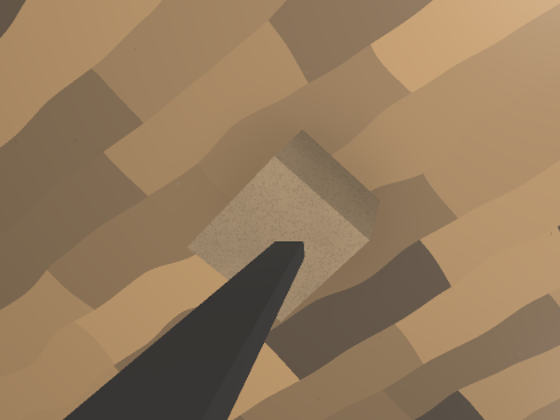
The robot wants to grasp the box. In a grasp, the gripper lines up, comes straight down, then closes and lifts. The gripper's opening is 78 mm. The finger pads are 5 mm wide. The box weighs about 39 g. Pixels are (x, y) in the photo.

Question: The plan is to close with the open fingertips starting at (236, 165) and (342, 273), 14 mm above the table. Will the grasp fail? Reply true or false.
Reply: false
